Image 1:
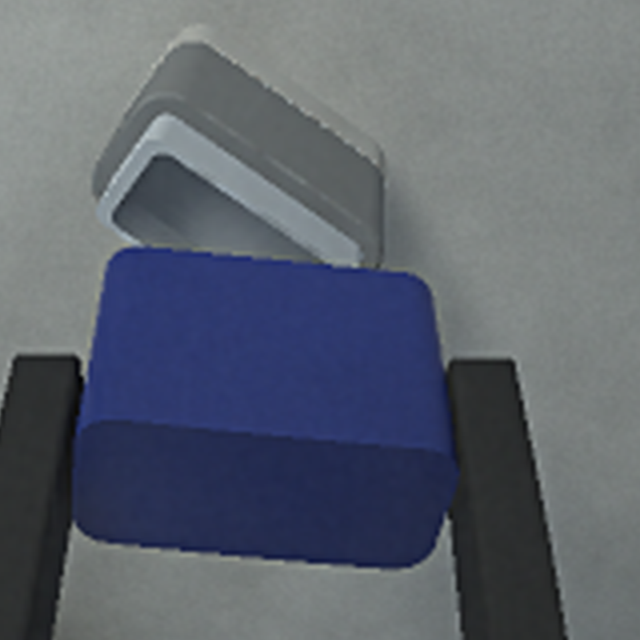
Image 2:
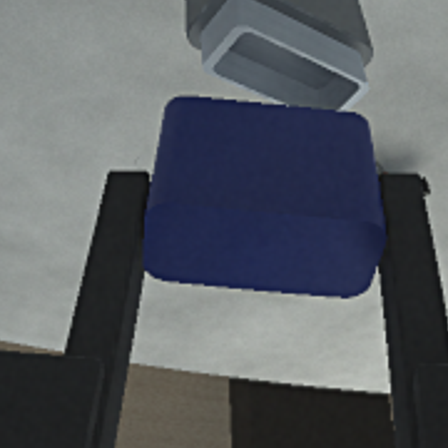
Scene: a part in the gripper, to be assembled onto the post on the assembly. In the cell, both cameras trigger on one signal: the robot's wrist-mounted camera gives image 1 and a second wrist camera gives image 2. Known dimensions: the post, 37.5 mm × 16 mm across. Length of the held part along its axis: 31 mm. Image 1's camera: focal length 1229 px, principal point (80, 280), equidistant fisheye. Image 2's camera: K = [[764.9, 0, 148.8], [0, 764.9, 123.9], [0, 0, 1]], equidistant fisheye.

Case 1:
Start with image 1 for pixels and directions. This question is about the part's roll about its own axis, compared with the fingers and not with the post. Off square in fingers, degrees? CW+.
+7°
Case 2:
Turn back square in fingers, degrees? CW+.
-7°
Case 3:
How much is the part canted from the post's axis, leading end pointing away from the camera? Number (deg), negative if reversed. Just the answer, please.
-9
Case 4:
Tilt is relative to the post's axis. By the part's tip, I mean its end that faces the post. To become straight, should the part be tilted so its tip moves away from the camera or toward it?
It should be tilted so its tip moves away from the camera.
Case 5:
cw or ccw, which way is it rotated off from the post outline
ccw
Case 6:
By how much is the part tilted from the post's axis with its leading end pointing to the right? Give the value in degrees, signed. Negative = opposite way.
-7
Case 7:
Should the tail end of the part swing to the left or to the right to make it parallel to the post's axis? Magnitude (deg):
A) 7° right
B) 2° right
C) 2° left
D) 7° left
D
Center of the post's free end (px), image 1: (227, 249)
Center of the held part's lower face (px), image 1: (264, 320)
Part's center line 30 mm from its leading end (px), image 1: (261, 493)
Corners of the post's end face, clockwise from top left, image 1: (149, 133), (366, 283), (299, 358), (90, 216)
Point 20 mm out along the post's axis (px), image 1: (208, 316)
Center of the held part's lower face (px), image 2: (264, 142)
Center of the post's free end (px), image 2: (288, 78)
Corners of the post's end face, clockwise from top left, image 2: (238, 22), (373, 86), (330, 127), (198, 70)
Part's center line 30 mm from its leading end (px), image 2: (262, 249)
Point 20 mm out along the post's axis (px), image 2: (299, 146)
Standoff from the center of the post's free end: 18.9 mm
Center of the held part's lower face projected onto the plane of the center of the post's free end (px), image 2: (256, 77)
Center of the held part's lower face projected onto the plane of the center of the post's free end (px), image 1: (277, 256)
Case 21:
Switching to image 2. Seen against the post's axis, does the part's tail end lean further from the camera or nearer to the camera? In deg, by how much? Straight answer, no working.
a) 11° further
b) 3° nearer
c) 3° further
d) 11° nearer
d
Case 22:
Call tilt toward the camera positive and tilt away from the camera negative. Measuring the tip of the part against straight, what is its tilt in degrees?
-11°
